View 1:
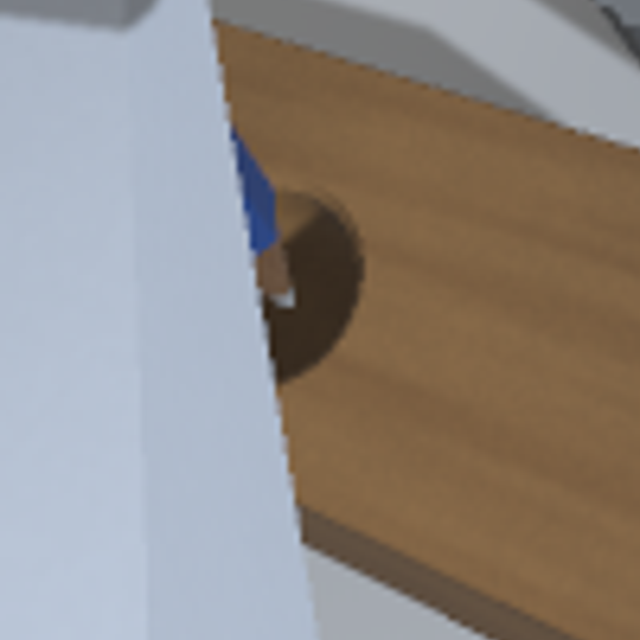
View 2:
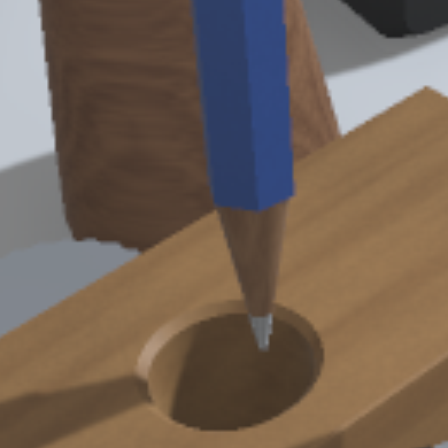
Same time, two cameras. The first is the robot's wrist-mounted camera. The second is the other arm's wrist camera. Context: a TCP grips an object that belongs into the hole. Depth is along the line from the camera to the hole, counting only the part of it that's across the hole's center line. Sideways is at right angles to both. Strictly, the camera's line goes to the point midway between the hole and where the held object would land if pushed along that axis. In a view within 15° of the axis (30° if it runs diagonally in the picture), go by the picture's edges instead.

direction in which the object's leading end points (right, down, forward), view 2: [0.00, 0.76, 0.65]
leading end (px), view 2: [263, 347]
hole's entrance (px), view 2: [229, 362]

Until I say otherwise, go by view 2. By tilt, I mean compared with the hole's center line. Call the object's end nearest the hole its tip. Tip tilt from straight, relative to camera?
8.0° toward the camera.

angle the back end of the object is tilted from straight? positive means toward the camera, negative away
-8.0°
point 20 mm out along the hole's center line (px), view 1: [141, 181]

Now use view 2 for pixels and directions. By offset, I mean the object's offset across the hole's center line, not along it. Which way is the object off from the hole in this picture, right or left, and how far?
Right, 3 mm

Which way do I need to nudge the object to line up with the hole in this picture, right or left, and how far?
Left, 3 mm
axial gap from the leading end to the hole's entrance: 0 mm
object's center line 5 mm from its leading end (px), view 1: [272, 279]
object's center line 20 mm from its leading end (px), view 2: [248, 152]
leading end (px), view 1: [289, 303]
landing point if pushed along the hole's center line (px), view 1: [290, 304]
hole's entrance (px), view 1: [260, 279]

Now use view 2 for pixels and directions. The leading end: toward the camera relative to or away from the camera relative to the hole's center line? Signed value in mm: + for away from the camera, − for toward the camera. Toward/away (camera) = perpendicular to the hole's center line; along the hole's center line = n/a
1

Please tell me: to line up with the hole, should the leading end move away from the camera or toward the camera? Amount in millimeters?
1 mm toward

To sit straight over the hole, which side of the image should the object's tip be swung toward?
Right

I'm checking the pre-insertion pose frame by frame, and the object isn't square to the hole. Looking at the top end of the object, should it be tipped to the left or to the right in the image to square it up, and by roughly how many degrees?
To the left, about 5.6°
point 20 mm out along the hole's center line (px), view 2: [191, 188]
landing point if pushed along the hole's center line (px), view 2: [263, 349]
